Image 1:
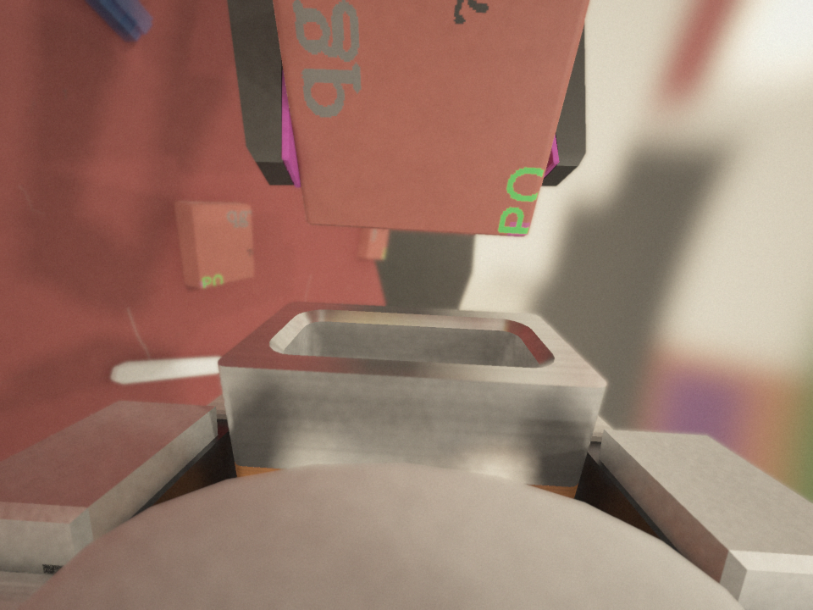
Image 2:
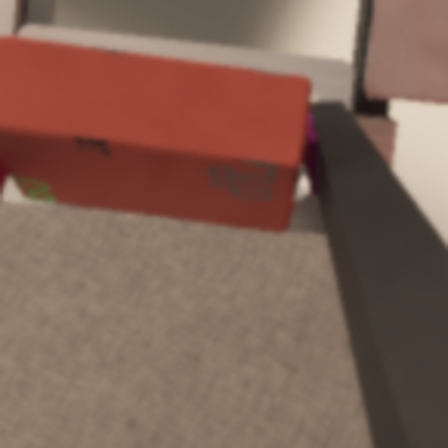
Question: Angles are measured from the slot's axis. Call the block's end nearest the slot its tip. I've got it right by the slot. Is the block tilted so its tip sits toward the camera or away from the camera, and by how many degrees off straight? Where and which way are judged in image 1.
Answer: Tip away from the camera, 15°
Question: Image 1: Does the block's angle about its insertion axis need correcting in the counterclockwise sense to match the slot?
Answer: Yes.
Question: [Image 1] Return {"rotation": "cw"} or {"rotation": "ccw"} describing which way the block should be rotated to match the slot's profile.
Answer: {"rotation": "ccw"}
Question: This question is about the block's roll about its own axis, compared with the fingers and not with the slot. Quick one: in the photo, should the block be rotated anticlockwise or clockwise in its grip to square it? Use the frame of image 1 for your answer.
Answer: It should be rotated anticlockwise in its grip.
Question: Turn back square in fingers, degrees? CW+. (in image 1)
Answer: -11°
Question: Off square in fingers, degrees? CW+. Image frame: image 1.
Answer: +11°
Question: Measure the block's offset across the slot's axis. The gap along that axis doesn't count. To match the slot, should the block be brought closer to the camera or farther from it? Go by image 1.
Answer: Closer
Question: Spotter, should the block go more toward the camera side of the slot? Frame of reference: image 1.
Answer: Yes
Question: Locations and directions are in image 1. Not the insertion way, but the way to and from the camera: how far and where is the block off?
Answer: 8.8 mm too far from the camera
